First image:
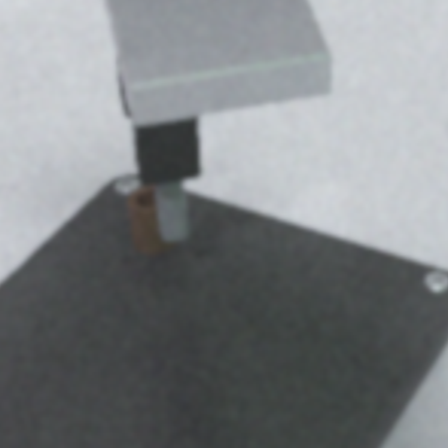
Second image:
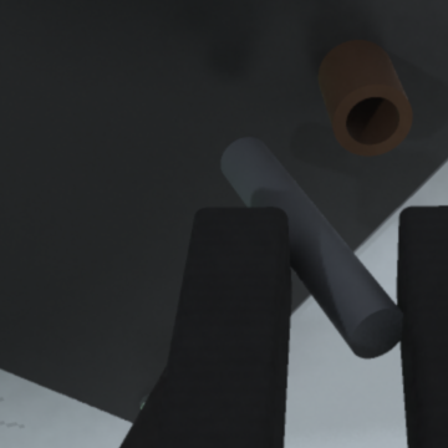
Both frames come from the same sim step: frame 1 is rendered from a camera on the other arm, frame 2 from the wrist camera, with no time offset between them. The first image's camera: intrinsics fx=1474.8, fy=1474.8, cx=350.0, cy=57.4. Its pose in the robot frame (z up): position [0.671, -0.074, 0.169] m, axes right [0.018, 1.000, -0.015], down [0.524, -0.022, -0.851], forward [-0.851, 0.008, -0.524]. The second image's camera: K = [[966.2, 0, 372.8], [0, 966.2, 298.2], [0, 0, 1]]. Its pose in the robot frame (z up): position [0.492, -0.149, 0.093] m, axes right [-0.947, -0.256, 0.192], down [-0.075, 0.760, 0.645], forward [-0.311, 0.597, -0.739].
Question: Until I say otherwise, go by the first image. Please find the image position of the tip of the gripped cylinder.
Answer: (176, 235)
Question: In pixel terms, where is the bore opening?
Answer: (150, 198)
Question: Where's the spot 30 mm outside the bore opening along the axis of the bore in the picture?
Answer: (134, 50)
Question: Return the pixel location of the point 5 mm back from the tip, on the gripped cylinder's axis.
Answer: (172, 207)
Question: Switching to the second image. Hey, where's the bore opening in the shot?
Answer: (372, 121)
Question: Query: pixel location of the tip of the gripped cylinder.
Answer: (244, 159)
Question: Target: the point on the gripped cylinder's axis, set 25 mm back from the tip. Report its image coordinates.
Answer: (366, 317)
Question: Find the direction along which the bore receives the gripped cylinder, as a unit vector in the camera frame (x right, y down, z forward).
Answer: [-0.19, -0.65, 0.74]
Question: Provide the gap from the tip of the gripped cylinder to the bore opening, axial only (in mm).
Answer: 0.8 mm
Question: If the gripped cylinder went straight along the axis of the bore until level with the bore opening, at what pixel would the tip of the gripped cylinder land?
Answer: (243, 155)
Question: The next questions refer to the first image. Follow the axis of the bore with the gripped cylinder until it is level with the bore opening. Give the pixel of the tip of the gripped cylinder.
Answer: (176, 239)
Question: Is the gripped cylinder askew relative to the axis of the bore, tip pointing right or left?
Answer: right
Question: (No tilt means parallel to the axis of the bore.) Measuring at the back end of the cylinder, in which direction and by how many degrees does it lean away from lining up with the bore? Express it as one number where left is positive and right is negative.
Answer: +1.8°
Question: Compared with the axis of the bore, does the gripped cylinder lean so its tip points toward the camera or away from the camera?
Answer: toward
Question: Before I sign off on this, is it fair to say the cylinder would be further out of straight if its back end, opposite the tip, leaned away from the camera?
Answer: Yes
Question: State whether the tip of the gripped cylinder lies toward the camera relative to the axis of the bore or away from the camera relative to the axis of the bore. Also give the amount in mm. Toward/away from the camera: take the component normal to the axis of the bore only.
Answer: toward, 12.1 mm
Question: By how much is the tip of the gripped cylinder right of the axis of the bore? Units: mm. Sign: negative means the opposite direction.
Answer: +3.6
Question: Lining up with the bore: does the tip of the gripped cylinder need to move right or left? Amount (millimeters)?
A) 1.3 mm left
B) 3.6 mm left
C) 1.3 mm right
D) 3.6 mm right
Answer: B
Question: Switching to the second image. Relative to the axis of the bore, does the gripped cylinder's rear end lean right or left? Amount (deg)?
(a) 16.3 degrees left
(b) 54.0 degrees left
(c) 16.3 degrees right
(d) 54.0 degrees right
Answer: c
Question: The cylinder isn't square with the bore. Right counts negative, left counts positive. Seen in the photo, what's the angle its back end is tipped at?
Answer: -16.3°
